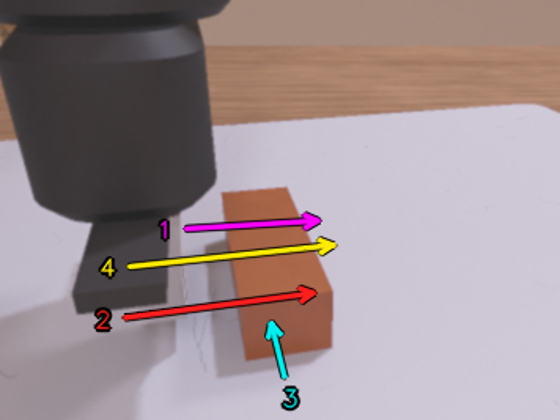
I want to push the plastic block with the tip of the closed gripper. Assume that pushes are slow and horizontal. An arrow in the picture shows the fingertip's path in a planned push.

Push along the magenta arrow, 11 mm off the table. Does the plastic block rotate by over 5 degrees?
Yes

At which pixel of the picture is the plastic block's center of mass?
(269, 260)

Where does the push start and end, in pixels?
From (186, 228) to (317, 220)
